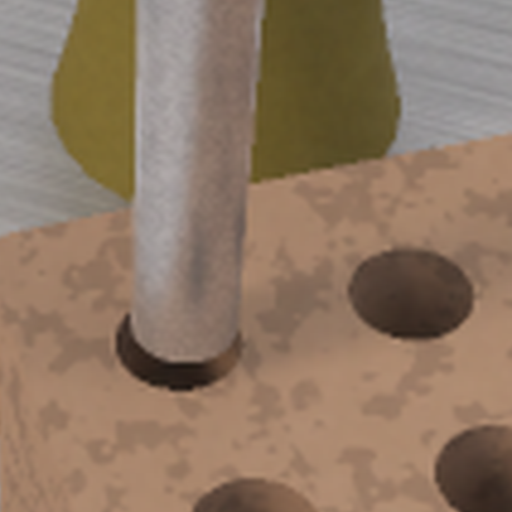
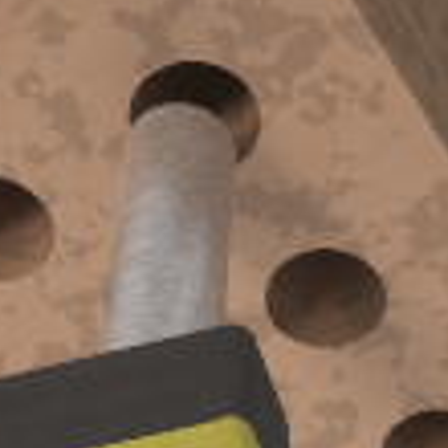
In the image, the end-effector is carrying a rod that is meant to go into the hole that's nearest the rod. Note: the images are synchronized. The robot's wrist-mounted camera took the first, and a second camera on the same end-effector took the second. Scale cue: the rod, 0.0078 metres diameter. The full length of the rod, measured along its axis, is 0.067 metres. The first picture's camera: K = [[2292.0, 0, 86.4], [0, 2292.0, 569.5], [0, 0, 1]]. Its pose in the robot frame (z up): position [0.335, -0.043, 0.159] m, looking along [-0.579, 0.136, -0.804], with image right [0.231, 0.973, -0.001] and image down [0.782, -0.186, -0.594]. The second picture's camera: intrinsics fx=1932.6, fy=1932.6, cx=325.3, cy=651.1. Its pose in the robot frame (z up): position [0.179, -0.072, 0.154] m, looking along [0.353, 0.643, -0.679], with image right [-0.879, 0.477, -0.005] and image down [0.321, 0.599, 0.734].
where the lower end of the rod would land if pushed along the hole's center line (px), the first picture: (183, 352)
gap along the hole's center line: 2.1 mm
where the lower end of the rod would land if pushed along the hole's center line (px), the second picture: (183, 127)
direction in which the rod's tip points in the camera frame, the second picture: [0.00, -0.73, 0.68]
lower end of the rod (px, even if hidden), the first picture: (184, 333)
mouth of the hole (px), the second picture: (195, 120)
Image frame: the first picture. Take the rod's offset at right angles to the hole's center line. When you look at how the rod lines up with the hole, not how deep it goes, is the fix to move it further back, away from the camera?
Yes
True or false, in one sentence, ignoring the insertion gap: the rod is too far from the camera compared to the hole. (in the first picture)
False, it is not too far from the camera.
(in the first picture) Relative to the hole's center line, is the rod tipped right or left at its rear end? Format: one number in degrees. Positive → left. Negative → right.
0.0
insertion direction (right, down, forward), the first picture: [0.00, 0.59, 0.80]
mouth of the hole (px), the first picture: (178, 342)
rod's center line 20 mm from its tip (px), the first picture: (194, 129)
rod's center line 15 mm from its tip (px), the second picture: (169, 269)
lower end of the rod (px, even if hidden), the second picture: (181, 143)
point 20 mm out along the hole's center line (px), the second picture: (179, 289)
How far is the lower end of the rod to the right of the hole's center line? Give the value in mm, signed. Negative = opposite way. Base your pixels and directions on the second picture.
-0.8
